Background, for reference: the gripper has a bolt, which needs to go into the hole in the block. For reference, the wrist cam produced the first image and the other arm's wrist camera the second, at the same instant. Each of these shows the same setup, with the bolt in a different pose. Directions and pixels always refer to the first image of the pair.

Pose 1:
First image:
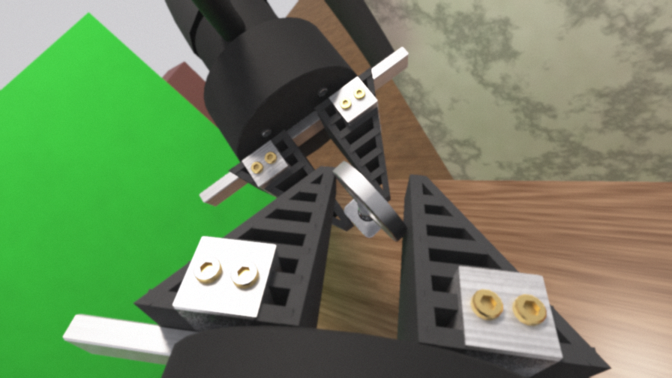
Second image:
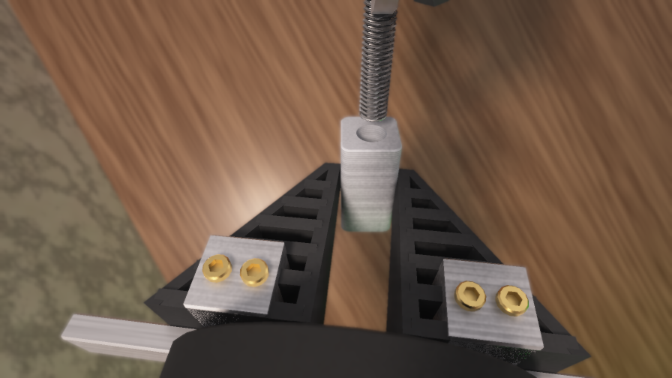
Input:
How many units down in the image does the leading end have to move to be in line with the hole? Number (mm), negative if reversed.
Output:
0.0

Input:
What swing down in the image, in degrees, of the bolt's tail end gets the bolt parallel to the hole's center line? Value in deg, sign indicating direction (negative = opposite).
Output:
0

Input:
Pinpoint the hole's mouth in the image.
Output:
(367, 211)

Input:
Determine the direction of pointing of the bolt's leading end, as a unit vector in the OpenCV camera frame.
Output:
[0.08, 0.11, 0.99]

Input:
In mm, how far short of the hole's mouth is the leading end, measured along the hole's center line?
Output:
6.0 mm

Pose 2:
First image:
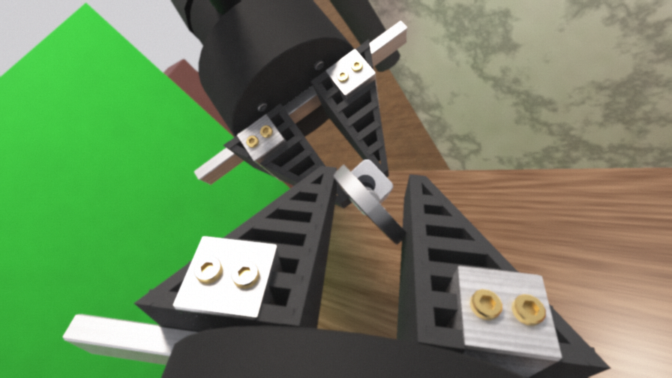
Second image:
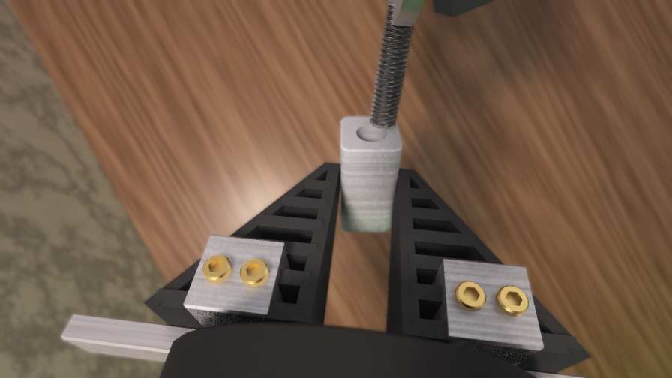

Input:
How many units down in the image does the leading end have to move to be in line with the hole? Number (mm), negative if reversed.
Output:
-5.1

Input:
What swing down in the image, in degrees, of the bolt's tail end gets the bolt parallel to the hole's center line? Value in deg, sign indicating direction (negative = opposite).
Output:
-10

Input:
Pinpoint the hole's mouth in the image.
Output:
(365, 184)

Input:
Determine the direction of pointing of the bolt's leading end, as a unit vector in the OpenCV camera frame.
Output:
[0.05, -0.06, 1.00]

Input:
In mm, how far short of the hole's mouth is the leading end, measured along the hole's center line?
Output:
0.8 mm

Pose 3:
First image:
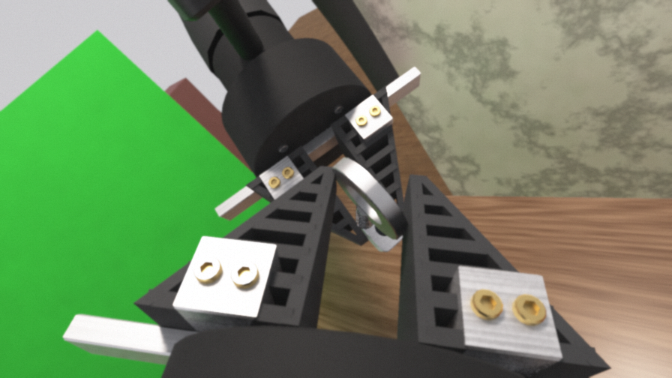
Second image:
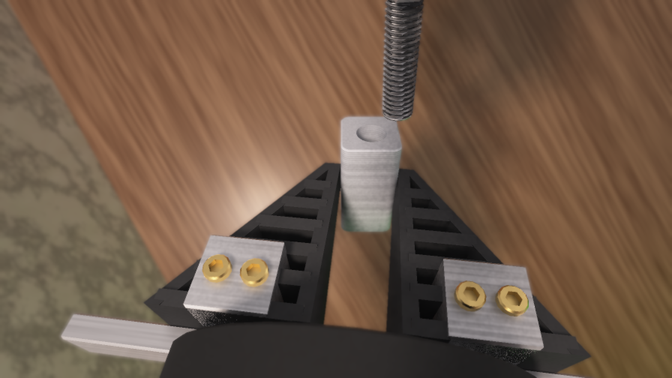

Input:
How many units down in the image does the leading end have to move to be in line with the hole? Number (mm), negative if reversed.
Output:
1.8

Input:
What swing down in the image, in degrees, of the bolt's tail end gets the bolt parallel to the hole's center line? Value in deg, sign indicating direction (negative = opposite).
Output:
4

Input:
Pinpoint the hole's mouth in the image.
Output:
(384, 226)

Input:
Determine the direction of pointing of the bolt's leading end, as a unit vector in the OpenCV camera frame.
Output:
[0.05, 0.22, 0.97]

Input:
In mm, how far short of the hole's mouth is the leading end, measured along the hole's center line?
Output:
10.9 mm

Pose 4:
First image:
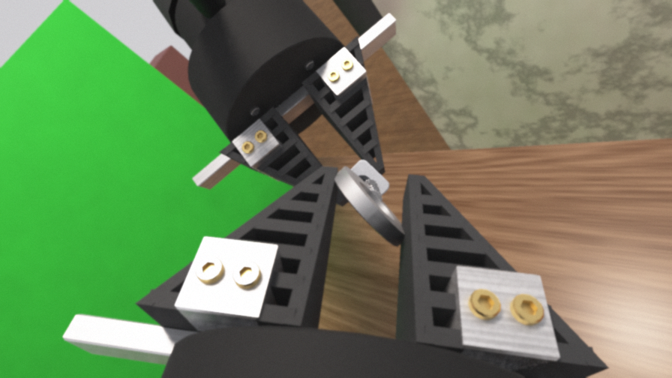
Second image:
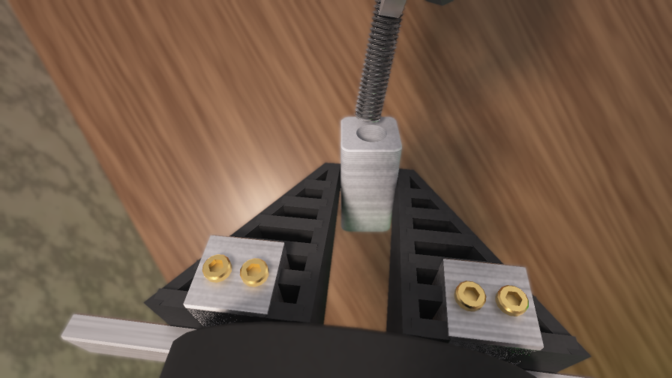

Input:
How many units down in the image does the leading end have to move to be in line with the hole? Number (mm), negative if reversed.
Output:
-1.7

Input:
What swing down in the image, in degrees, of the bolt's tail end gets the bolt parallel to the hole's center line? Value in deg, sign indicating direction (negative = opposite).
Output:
-11

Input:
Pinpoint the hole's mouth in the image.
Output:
(362, 185)

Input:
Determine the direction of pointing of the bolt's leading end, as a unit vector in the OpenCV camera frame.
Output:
[0.09, -0.15, 0.99]

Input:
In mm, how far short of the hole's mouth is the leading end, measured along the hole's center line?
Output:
3.2 mm

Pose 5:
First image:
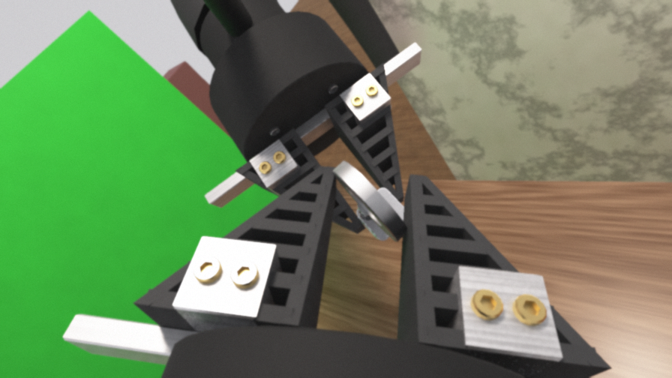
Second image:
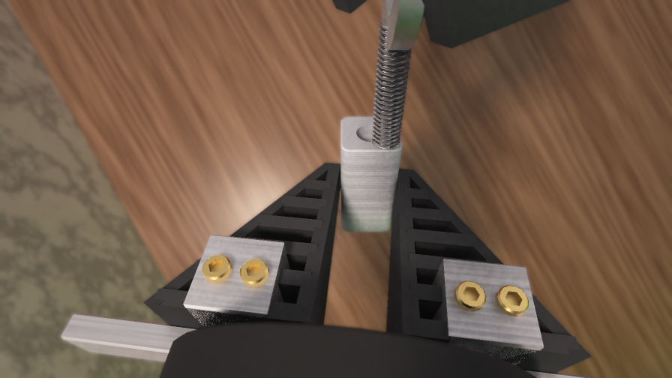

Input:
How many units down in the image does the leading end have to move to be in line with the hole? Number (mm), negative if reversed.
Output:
1.0

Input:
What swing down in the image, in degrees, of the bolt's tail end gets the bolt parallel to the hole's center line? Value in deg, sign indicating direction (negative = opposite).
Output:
0

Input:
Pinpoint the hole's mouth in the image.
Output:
(381, 213)

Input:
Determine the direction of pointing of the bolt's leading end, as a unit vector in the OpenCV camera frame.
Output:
[0.08, 0.12, 0.99]

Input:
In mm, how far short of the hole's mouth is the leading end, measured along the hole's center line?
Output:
0.2 mm
